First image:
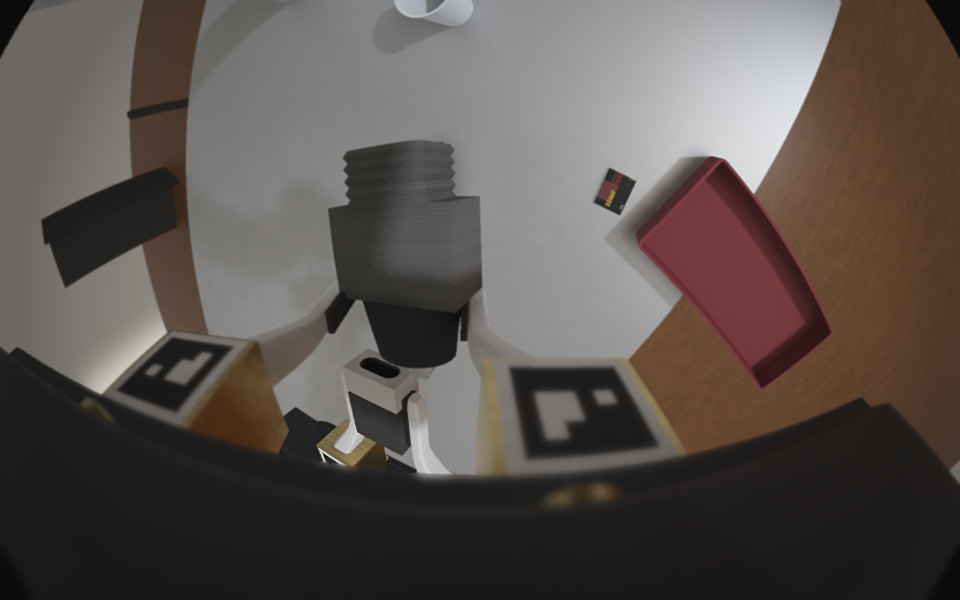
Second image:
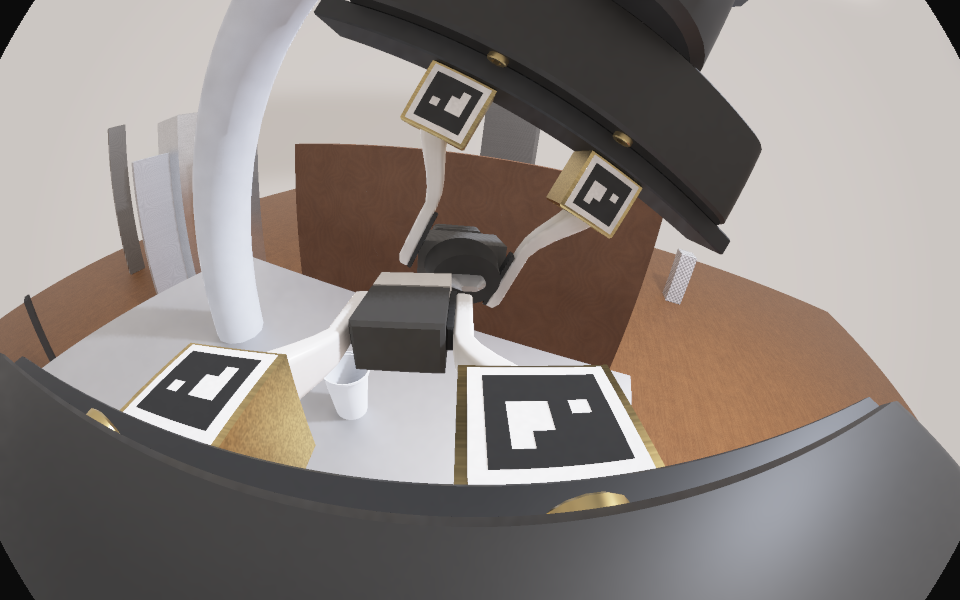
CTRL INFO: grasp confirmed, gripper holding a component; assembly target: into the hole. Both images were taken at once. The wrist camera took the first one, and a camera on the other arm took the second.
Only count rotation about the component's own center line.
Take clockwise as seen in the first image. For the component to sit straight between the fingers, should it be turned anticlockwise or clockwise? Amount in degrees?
22 degrees anticlockwise

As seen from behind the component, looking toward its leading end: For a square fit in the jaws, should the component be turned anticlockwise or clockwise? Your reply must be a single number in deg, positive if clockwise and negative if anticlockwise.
-22

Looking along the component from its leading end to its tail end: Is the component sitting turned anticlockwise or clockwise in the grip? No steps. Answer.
anticlockwise
